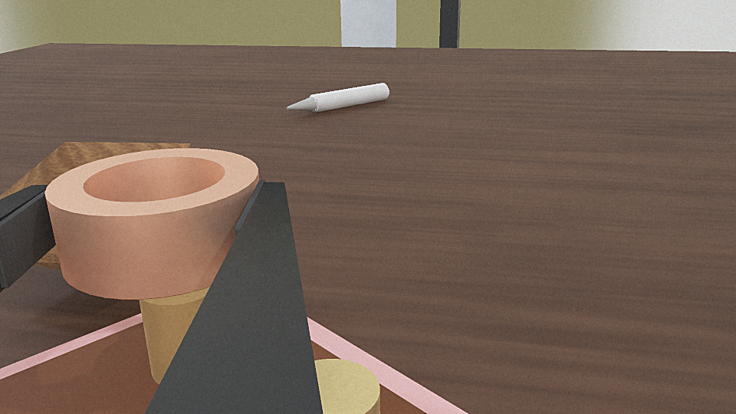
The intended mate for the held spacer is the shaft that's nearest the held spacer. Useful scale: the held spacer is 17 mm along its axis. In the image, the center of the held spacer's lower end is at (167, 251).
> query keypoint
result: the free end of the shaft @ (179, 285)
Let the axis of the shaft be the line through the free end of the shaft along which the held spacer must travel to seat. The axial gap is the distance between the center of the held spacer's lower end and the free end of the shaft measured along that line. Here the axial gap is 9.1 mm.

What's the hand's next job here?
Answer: It's lined up and straight, so push it straight on.

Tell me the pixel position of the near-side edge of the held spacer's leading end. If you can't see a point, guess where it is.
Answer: (172, 296)

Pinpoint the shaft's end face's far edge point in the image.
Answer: (176, 268)

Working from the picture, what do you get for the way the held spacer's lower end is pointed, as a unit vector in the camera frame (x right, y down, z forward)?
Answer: [0.01, 0.93, 0.37]

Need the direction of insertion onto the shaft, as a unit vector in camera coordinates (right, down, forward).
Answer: [0.01, 0.93, 0.37]

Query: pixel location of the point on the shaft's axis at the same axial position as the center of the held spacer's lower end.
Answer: (173, 247)
